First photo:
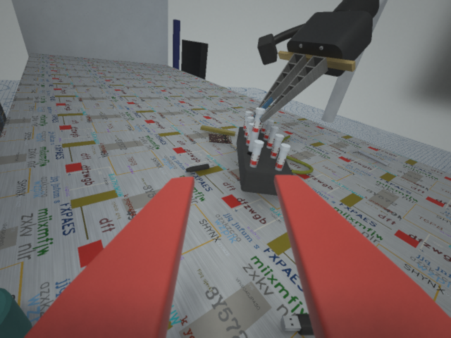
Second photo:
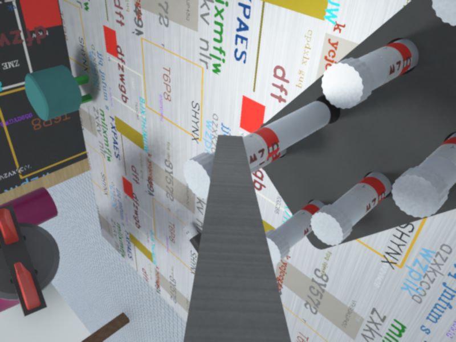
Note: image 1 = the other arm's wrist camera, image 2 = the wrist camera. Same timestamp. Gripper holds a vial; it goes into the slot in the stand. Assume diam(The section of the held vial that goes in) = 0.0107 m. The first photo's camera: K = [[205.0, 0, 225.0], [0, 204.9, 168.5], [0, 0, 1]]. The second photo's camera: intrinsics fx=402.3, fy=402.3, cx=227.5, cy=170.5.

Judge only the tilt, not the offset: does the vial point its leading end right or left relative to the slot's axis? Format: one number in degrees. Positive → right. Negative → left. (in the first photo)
0.3
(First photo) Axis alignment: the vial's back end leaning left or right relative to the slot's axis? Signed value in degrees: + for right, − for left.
-0.3
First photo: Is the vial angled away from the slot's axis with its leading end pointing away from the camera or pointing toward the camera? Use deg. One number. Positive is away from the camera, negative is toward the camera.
0.2
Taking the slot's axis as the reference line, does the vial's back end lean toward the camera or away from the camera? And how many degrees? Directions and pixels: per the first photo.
0.2° toward
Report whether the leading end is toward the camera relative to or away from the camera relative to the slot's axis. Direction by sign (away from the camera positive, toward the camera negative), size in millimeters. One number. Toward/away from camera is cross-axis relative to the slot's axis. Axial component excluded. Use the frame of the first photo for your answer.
0.4
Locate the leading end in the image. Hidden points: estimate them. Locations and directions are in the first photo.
(251, 150)
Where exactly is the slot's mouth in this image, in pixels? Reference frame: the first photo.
(250, 153)
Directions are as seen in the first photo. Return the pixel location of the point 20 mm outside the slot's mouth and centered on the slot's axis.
(253, 142)
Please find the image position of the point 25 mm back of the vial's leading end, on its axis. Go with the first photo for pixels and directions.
(254, 135)
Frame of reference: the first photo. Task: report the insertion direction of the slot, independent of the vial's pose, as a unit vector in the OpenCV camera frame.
[-0.14, 0.85, 0.50]
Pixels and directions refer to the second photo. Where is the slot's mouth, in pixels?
(327, 109)
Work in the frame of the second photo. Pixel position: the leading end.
(320, 113)
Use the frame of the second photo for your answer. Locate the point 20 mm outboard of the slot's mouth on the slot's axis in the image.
(298, 125)
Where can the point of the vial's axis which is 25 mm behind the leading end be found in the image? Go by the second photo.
(281, 134)
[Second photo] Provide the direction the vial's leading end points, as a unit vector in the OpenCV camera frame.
[0.71, -0.39, 0.59]
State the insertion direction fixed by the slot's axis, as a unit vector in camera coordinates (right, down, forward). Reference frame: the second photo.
[0.70, -0.40, 0.59]
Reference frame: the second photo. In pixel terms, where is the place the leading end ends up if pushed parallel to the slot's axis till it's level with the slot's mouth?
(327, 109)
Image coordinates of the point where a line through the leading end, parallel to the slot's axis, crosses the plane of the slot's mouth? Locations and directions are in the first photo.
(250, 153)
